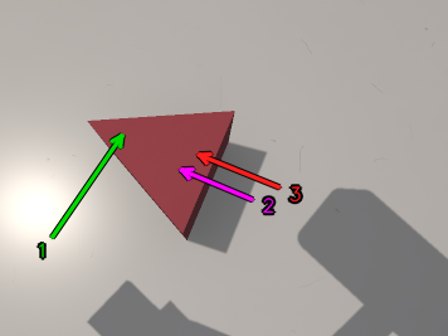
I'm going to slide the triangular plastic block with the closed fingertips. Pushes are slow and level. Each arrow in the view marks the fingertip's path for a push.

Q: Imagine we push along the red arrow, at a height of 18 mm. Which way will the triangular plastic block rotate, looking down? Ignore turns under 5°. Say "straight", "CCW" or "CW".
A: CCW

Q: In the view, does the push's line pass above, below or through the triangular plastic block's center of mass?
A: Above it

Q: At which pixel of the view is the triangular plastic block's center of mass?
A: [172, 166]

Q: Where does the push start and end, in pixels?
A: From [278, 187] to [199, 154]
